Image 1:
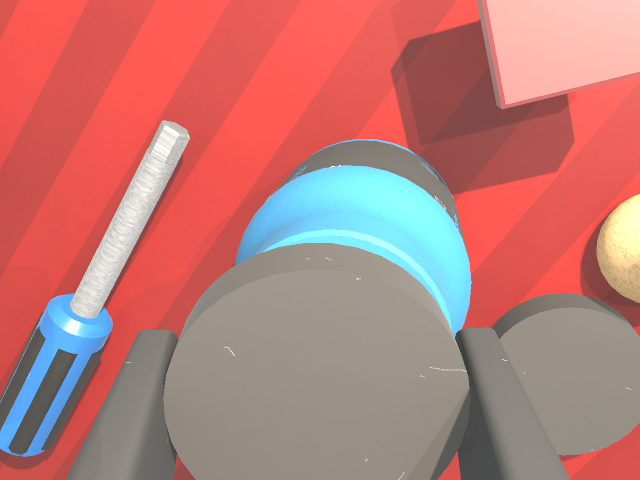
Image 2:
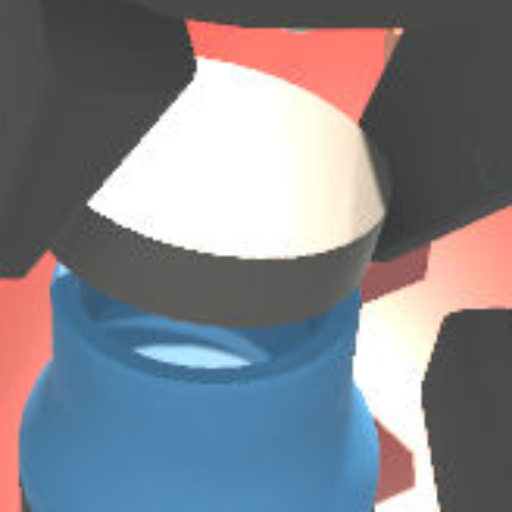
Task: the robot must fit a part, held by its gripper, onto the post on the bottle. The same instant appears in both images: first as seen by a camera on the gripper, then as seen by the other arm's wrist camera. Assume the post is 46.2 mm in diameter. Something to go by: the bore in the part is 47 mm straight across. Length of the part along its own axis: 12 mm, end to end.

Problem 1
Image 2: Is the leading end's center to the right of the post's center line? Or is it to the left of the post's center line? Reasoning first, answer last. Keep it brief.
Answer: Leading end at [196, 212], post at [204, 282]
Gap along the axis ≈ 12.9 mm
Pushed straight on, it lands at [193, 283]
Its miss has a component of 11.6 px to the left
Scale that way ≈ 6.73 px/mm
Offset = 11.6 / 6.73 = 1.7 mm
=> left
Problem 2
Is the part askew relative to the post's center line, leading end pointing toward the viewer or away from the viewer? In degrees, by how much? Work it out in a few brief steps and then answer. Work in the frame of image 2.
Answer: Leading end at [196, 212]
10 mm back along its center line: [209, 155]
If it were straight, that would be at [198, 153]
The difference has a component of 0.2 px toward the viewer
At about 3.77 px/mm, that's 0.2 / 3.77 = 0.1 mm
Its back end leans asin(0.1 / 10) = 1° that way, so its leading end points away from the viewer
=> away, 1°
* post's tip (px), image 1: [334, 341]
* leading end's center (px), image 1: [316, 371]
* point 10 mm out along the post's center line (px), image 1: [328, 365]
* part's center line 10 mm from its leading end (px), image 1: [317, 404]
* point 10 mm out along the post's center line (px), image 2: [207, 227]
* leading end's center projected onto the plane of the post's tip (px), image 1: [326, 340]
